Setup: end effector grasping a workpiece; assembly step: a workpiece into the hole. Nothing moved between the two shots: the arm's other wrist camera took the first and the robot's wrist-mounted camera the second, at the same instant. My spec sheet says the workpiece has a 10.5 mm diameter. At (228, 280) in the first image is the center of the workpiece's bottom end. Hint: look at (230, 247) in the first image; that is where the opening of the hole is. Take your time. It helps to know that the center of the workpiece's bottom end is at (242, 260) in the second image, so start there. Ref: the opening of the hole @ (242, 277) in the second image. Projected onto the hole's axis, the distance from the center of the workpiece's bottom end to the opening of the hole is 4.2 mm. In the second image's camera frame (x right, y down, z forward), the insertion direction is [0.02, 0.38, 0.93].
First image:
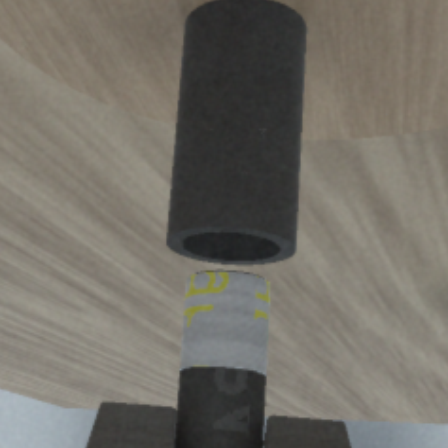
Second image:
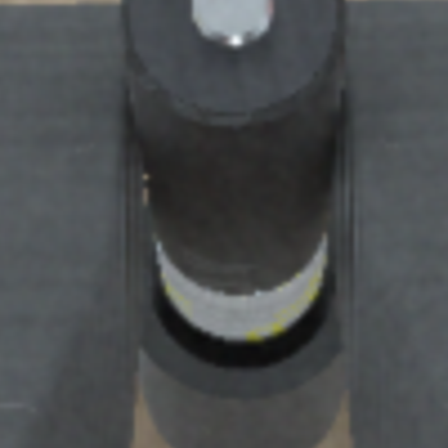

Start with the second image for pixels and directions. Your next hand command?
It's lined up and straight, so guide it straight in.

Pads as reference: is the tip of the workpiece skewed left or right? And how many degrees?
0 deg
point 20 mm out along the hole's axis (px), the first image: (219, 406)
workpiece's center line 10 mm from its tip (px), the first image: (223, 359)
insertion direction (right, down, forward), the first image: [0.09, -0.96, 0.25]
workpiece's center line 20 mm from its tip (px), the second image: (238, 168)
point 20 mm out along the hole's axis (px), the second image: (241, 190)
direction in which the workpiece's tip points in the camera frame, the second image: [0.03, 0.38, 0.93]
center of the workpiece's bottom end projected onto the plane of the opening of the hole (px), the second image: (242, 276)
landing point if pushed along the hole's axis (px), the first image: (230, 247)
